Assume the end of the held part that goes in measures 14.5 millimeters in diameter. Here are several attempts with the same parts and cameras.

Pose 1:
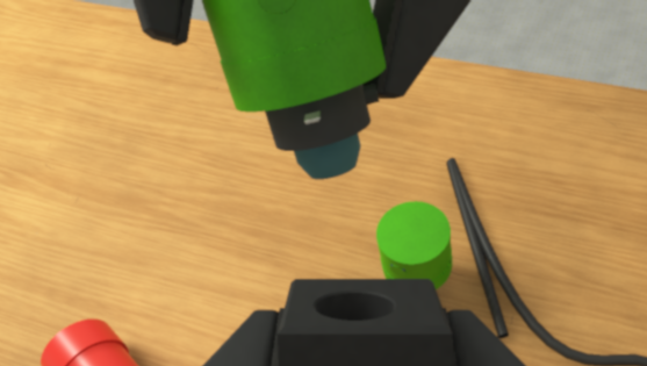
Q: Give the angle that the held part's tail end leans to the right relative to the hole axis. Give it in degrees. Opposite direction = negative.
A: -14

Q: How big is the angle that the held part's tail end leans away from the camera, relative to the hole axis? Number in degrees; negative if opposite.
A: -9

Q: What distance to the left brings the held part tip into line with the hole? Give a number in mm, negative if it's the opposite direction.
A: -4.2
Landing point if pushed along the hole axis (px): [334, 256]
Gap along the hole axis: 20.0 mm

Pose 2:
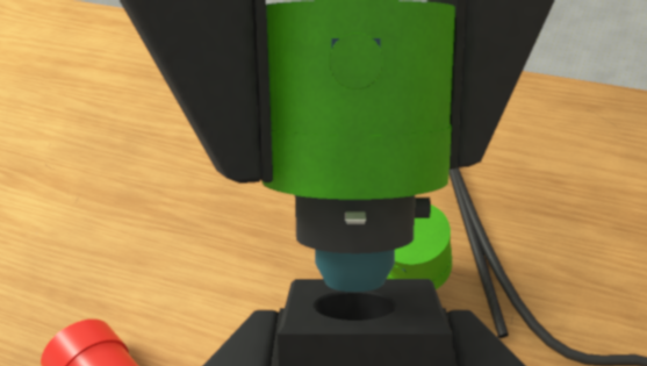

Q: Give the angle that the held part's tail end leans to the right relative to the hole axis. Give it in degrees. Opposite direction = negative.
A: 0

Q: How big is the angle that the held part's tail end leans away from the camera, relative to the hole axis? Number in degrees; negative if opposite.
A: 0

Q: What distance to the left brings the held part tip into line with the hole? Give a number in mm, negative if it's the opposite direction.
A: 0.0
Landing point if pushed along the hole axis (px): [354, 304]
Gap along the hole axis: 4.4 mm

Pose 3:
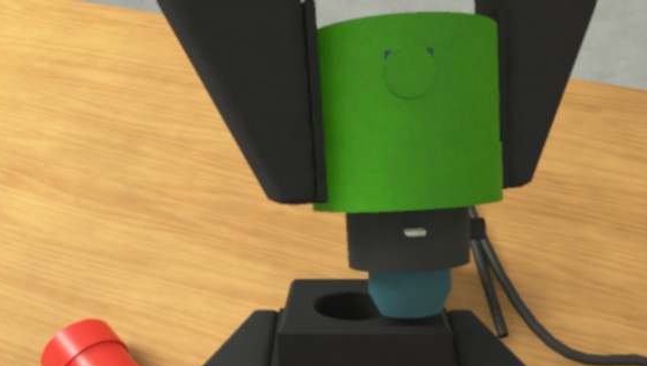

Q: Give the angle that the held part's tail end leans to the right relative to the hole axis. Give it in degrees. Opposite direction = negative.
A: -4

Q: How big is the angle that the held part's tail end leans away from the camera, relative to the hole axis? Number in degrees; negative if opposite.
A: 9

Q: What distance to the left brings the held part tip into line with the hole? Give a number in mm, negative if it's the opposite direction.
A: 10.2
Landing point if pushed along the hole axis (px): [411, 316]
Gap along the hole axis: 1.1 mm
